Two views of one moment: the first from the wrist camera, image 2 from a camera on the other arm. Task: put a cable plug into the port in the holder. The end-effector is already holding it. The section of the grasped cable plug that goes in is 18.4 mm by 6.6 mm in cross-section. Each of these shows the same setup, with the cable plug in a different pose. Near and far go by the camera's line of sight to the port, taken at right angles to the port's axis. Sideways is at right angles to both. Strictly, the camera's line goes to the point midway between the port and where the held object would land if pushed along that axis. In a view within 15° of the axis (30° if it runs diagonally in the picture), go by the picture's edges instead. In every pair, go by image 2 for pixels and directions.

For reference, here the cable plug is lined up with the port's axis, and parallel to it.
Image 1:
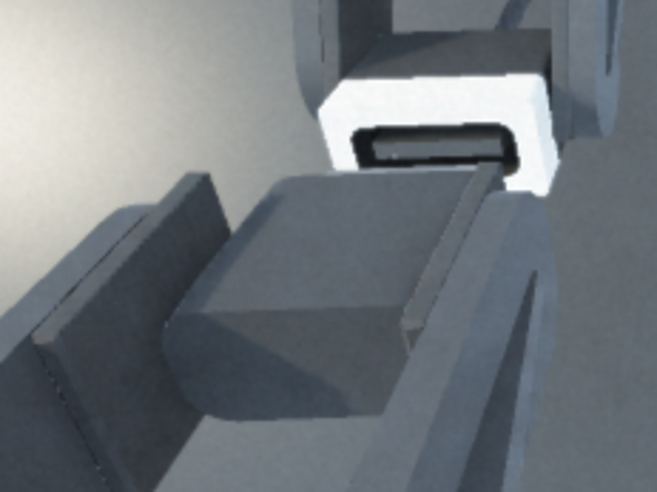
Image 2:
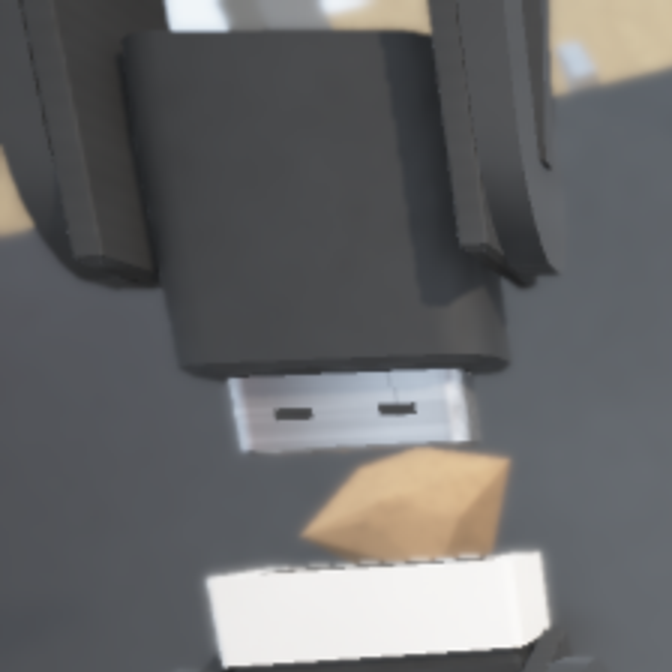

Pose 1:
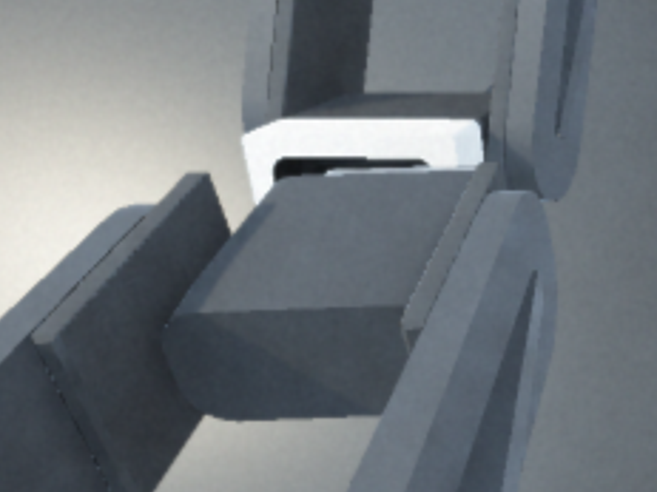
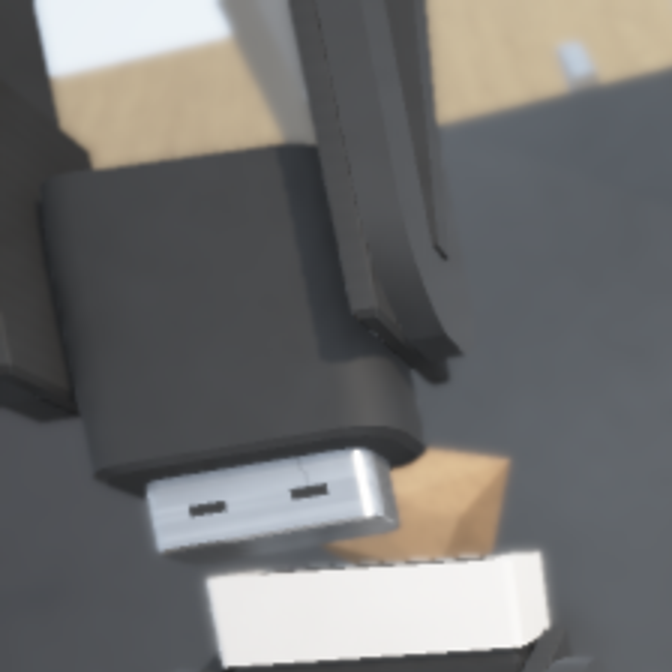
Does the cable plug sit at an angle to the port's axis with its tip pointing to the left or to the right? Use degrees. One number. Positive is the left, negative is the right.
-1.9
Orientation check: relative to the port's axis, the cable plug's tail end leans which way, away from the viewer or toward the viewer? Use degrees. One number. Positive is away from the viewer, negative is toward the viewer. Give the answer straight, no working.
14.3
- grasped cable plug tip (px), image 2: [284, 542]

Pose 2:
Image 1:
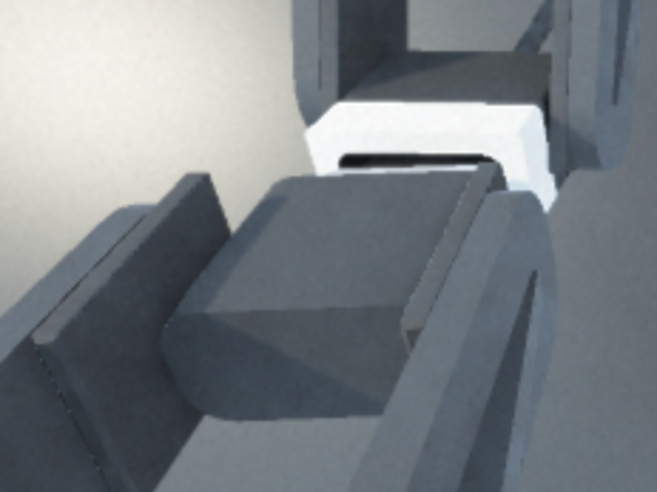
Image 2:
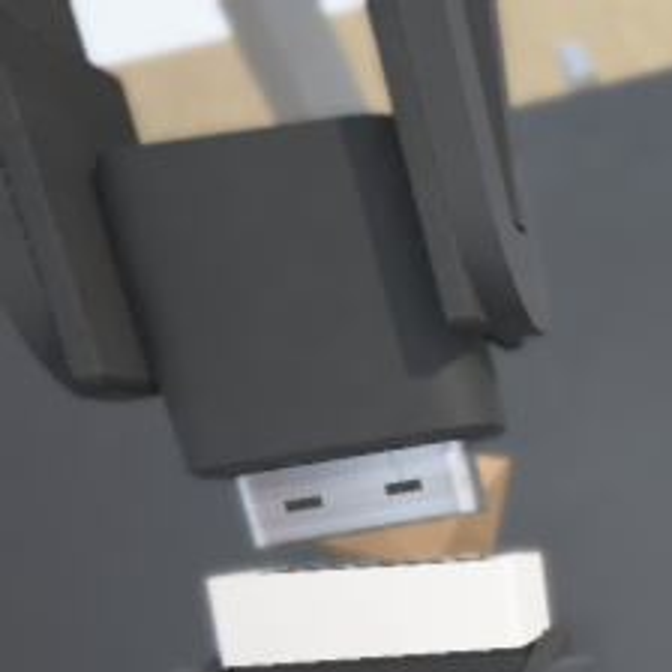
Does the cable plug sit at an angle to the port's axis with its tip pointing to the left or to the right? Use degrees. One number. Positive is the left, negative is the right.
-6.3
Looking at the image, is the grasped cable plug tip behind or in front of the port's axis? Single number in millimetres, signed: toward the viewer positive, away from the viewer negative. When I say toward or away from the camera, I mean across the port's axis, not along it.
0
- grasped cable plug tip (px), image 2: [377, 529]

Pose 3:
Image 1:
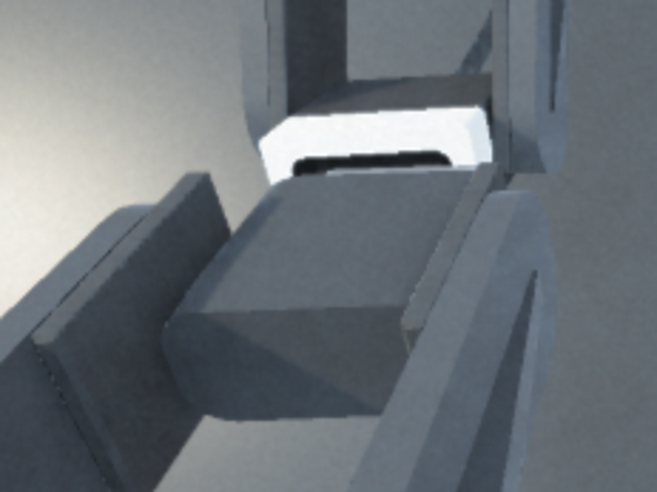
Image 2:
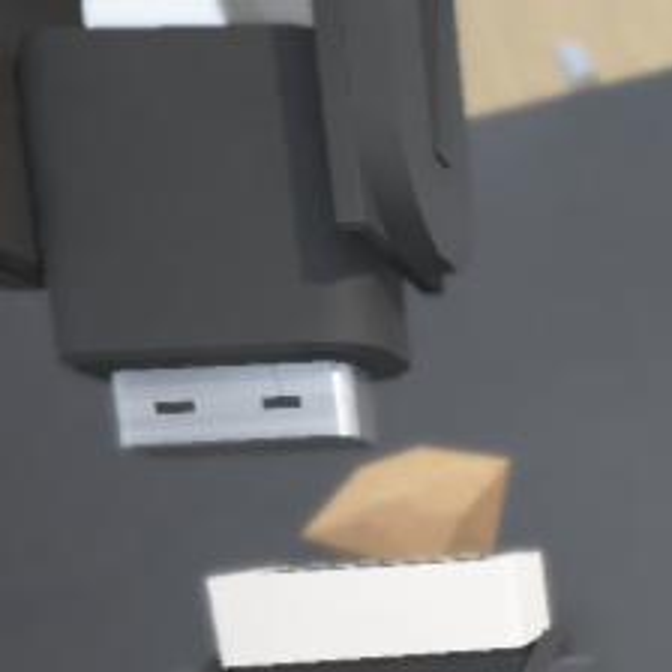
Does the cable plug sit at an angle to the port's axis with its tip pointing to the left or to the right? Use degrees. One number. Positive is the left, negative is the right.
2.5
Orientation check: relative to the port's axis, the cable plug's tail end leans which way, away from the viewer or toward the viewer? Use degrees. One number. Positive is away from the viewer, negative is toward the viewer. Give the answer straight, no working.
6.5
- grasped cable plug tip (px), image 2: [254, 449]

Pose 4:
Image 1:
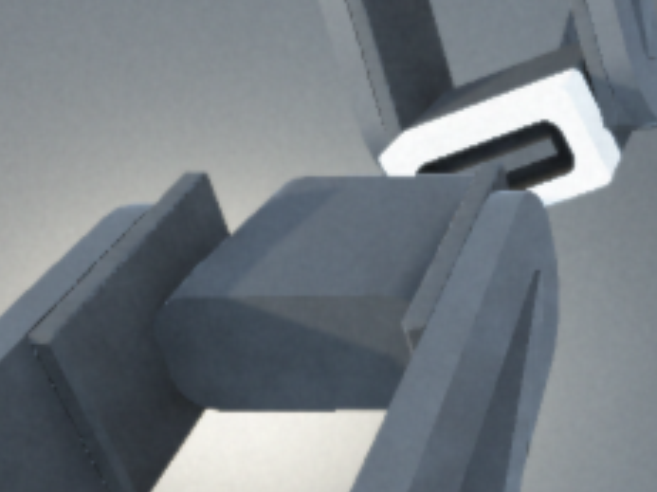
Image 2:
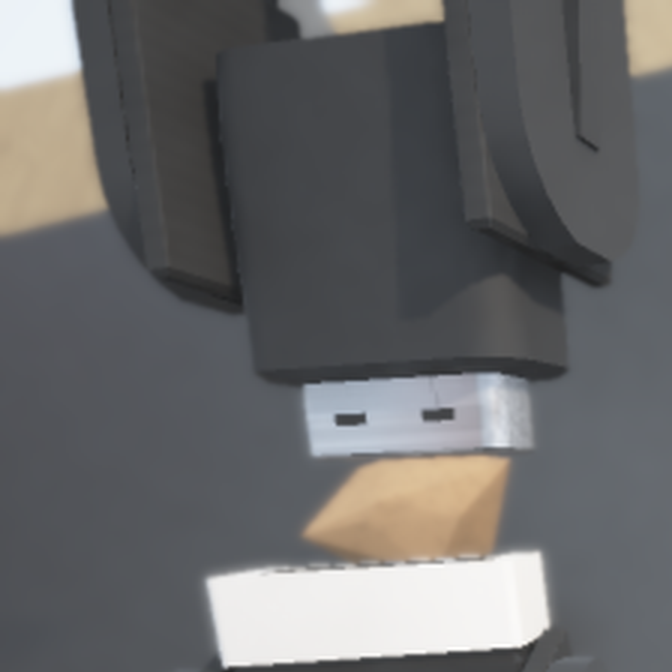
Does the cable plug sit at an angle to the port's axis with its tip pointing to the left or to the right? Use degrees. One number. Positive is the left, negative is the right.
1.8
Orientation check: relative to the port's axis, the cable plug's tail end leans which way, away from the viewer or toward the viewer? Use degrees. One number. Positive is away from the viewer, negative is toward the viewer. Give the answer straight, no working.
1.0
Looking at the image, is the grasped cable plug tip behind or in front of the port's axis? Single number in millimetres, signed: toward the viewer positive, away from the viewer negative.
3
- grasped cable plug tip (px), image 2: [424, 456]
